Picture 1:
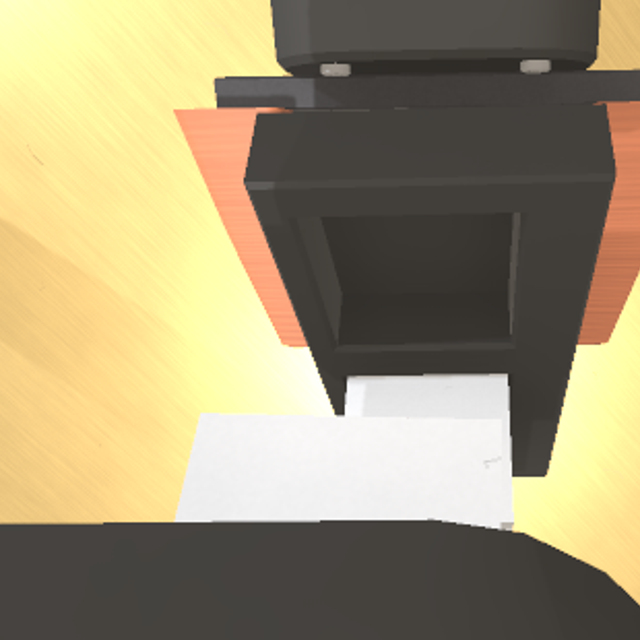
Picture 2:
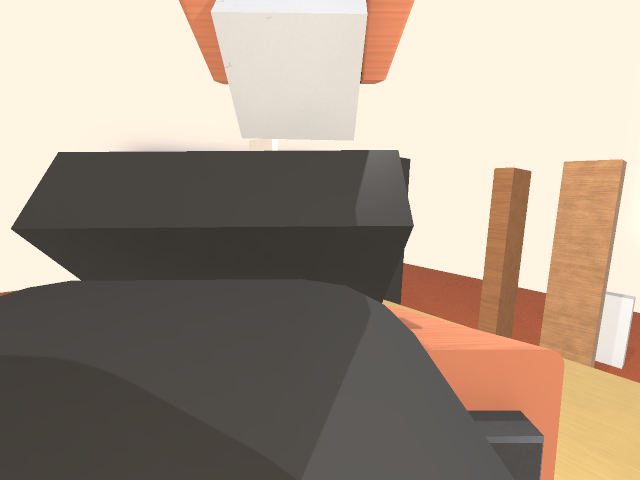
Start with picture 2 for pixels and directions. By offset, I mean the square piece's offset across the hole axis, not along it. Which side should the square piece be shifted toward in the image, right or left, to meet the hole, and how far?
Left, 2.8 mm
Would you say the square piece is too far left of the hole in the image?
No
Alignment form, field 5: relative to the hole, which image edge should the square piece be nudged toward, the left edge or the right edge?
Left edge
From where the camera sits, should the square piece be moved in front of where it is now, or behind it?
behind
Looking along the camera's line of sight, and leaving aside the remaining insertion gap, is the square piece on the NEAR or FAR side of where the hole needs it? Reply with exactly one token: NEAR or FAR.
NEAR
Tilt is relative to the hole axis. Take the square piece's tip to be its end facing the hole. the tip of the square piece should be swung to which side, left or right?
right
